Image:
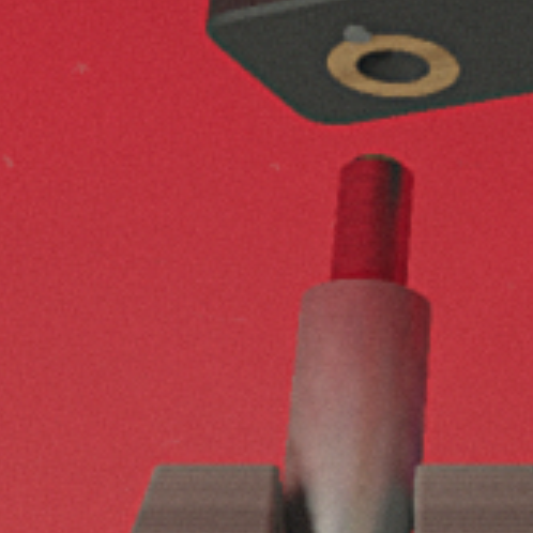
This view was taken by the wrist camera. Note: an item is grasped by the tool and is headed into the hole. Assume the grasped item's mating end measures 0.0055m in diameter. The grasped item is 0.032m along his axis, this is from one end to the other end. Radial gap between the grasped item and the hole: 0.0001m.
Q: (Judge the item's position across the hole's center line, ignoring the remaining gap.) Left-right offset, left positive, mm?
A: 1 mm

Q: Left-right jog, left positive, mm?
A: -1 mm

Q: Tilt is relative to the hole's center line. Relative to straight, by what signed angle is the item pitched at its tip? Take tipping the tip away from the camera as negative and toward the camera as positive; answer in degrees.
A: -2°

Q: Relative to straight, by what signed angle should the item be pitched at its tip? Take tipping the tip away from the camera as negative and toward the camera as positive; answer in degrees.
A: +2°
